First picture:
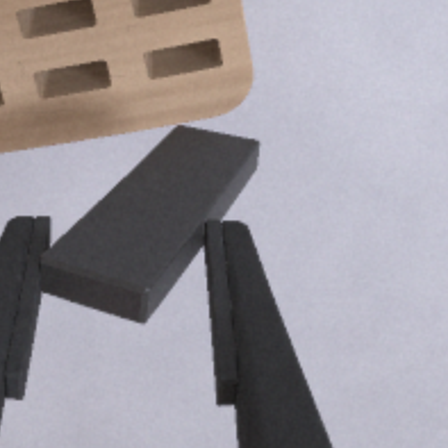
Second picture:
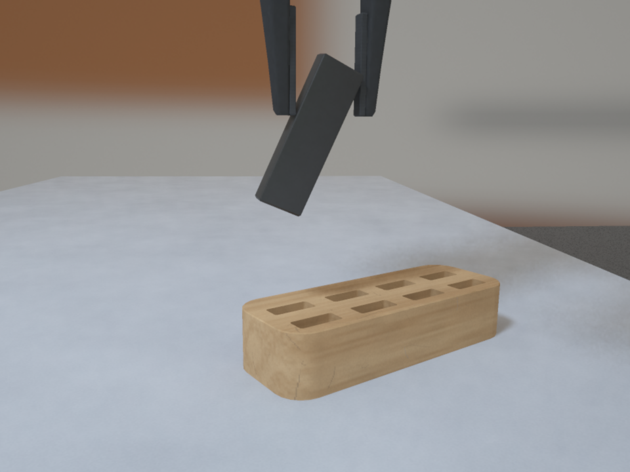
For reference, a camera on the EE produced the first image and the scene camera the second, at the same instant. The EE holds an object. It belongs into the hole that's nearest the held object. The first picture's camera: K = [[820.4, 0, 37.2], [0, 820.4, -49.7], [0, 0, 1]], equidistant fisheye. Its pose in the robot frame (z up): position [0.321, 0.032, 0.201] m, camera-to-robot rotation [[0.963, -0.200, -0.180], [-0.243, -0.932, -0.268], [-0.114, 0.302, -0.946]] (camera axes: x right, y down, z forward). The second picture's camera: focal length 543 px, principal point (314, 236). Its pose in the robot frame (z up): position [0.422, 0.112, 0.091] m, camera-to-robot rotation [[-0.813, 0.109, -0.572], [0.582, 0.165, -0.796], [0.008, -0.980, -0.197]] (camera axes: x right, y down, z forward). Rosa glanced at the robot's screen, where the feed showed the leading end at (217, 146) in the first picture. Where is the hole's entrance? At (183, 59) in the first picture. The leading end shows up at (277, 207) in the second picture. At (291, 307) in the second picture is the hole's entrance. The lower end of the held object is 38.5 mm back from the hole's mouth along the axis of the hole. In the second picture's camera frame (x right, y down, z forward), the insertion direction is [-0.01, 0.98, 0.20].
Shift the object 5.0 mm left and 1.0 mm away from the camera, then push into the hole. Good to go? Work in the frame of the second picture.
No. That move goes the wrong way. Swing the object's rear end 24 degrees left and 3 degrees toward the camera, pivoting on its leading end. Twist it 13 degrees counterclockwise, as seen from its rear end. Move the object 5.0 mm right and 1.0 mm away from the camera. Then guide it straight in.
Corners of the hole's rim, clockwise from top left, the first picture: (142, 52), (218, 37), (223, 66), (148, 80)
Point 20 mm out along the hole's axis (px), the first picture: (187, 98)
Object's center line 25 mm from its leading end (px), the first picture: (170, 201)
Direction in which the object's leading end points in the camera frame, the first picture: [0.51, -0.18, 0.84]
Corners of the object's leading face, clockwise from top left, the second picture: (255, 197), (293, 213), (298, 216), (259, 201)
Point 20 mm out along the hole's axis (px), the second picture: (291, 256)
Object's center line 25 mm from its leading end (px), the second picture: (305, 143)
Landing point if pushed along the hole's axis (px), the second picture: (277, 308)
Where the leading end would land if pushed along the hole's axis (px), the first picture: (204, 62)
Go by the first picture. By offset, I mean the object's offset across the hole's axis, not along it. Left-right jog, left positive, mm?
4.8 mm
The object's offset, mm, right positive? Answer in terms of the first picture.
4.8 mm
